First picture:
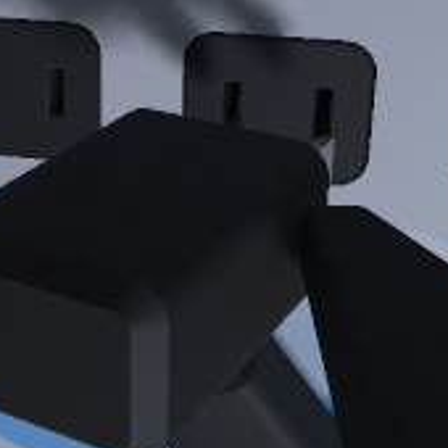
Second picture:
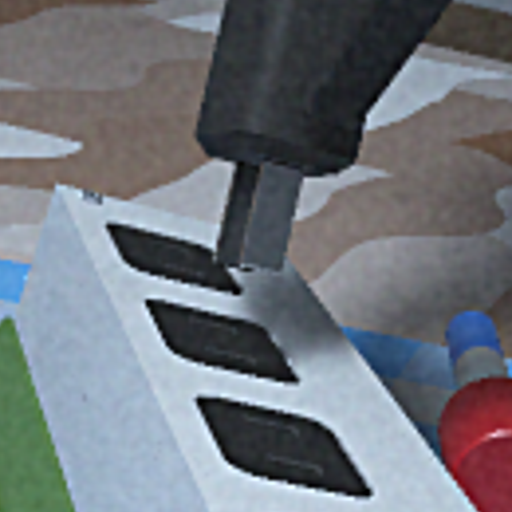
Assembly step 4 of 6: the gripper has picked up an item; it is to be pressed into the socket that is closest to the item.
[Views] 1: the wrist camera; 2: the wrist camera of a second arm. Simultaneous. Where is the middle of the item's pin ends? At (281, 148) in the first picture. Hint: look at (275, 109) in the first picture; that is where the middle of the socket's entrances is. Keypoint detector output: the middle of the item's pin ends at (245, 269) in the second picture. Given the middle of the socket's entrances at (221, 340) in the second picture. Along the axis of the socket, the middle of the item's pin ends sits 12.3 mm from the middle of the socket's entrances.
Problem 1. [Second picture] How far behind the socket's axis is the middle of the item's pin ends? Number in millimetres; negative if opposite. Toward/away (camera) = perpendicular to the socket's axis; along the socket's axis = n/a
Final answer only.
-2.2
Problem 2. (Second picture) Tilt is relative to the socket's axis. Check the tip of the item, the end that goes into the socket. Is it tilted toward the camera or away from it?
Toward the camera
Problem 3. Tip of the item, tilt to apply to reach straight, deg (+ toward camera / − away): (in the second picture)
-17.6°
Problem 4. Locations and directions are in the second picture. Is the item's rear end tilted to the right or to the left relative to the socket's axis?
Left
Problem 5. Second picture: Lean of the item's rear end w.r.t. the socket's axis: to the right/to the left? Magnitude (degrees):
Left, 6.0°
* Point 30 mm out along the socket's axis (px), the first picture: (250, 197)
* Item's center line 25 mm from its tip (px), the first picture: (191, 221)
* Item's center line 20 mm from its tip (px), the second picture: (275, 138)
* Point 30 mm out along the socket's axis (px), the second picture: (285, 156)
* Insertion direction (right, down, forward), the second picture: [-0.33, 0.91, 0.23]
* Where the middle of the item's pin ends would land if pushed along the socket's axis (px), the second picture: (220, 344)
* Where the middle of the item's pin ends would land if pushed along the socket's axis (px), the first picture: (290, 116)
